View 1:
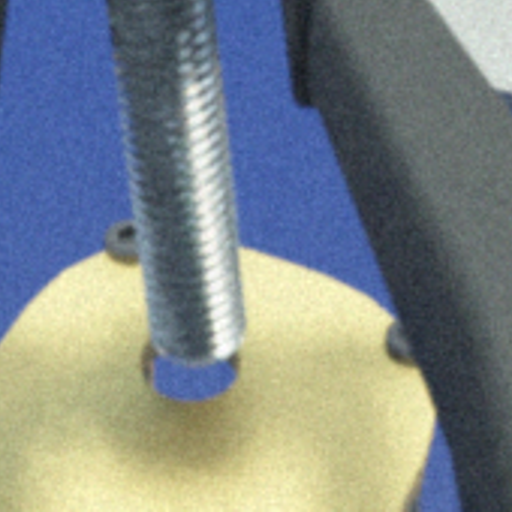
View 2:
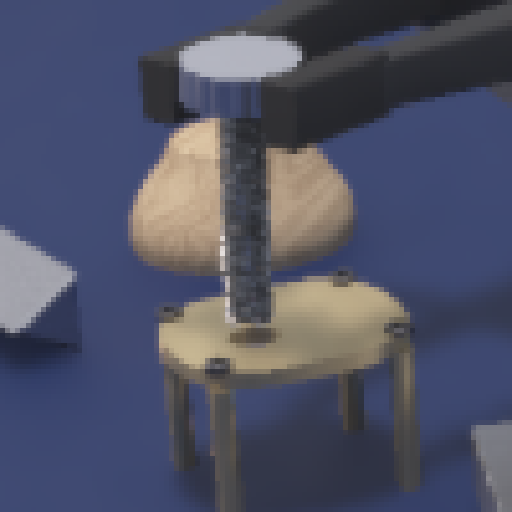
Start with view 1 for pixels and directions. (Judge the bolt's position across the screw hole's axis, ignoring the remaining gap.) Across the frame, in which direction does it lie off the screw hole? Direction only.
right
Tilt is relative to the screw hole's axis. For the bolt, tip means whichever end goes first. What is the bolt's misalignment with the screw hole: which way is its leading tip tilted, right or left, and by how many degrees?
Right, 6 degrees
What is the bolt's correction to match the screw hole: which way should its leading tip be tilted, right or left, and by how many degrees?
Left, 6 degrees
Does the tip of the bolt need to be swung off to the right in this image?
No.
